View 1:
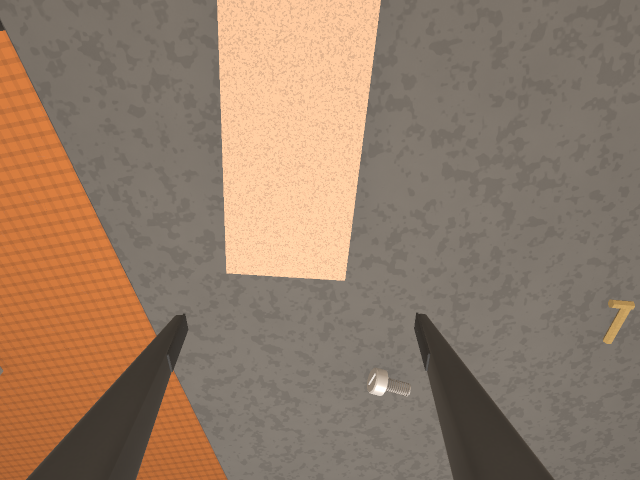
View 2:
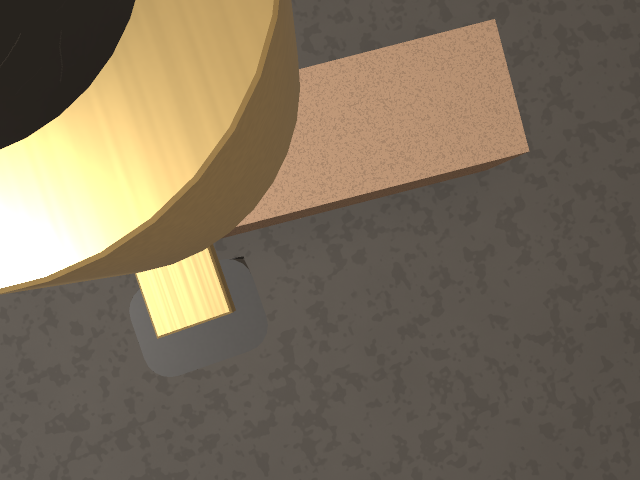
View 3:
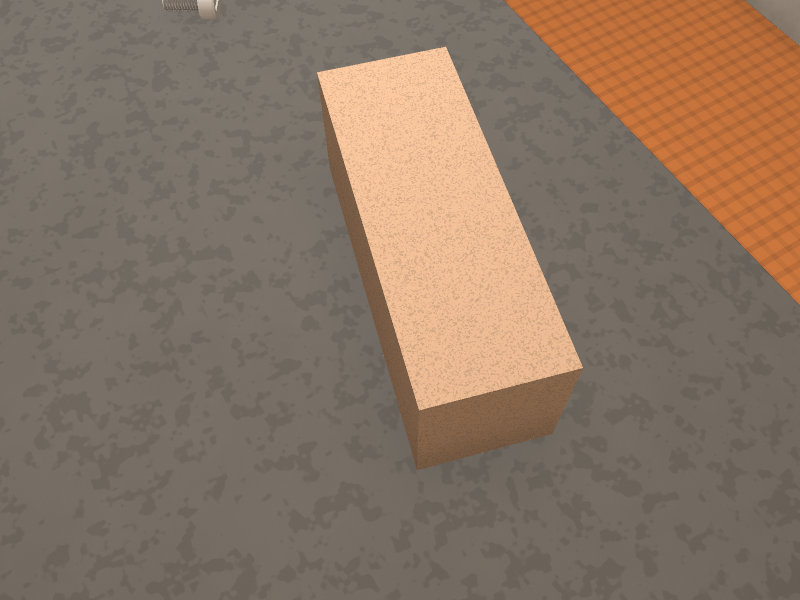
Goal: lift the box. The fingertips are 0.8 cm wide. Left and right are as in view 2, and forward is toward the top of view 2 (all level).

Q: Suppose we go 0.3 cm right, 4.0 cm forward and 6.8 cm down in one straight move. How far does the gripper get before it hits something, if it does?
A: All the way
